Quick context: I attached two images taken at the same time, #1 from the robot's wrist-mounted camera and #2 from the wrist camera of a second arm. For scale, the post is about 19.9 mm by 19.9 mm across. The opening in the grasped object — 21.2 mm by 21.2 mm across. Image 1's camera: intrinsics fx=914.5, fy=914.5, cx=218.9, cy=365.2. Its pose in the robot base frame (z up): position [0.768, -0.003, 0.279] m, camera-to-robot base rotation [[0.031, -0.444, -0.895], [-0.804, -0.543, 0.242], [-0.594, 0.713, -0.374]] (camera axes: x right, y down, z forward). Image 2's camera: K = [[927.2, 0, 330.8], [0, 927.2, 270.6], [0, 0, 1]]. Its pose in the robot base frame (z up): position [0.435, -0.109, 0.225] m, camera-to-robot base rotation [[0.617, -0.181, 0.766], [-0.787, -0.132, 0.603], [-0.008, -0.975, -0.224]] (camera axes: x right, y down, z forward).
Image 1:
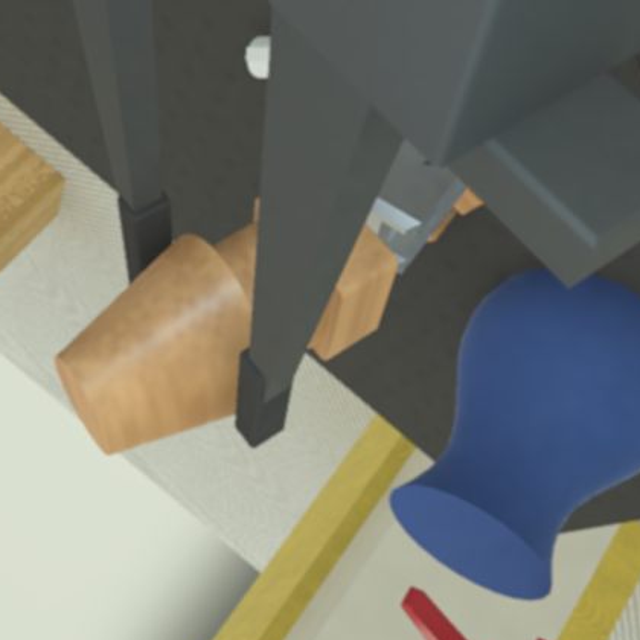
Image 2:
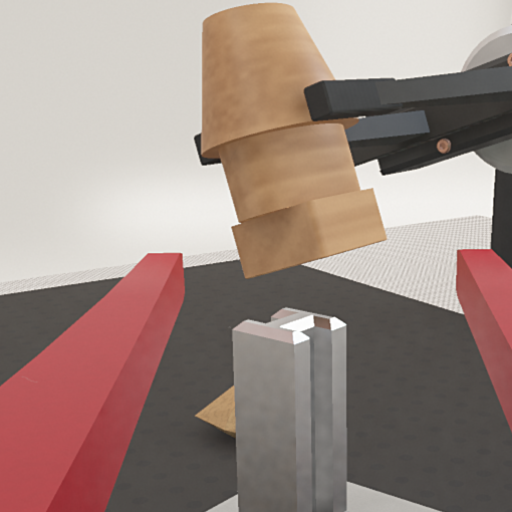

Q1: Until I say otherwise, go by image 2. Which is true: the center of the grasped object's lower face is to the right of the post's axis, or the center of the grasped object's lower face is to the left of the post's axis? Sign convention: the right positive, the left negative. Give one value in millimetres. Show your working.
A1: Leading end at (317, 259), post at (289, 319)
Gap along the axis ≈ 13.5 mm
Pushed straight on, it lands at (317, 311)
Its miss has a component of 28.4 px to the right
Scale that way ≈ 4.0 px/mm
Offset = 28.4 / 4.0 = 7.1 mm
=> 7.1

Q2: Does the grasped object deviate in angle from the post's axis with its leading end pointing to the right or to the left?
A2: right

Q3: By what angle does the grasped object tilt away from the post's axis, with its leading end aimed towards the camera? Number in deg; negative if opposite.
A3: 12

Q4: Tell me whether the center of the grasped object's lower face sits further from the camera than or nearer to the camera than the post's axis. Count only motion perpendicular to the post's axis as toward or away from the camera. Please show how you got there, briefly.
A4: Image 2: leading end at (317, 259), post at (289, 319)
Image 1: leading end at (345, 250), post at (367, 232)
Let g be the gap along the axis, d the offset away from image 2's camera, and s the offset to the right in image 2
s ≈ 7.1 mm
In image 2 it looks 14.8 mm out along the axis: 0.96 g + 0.27 d = 14.8
In image 1 it looks -1.2 mm across the axis (right is positive): -0.8 d + 0.6 s = -1.2
Solving: g = 13.5 mm, d = 6.8 mm
=> further
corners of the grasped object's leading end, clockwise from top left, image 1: (311, 163), (400, 260), (376, 331), (299, 243)
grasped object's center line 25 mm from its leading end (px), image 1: (246, 310)
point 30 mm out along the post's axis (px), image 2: (287, 198)
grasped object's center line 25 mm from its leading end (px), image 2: (290, 163)
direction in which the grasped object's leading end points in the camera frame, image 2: [0.27, 0.96, 0.02]
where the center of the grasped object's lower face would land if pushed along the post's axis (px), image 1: (380, 208)
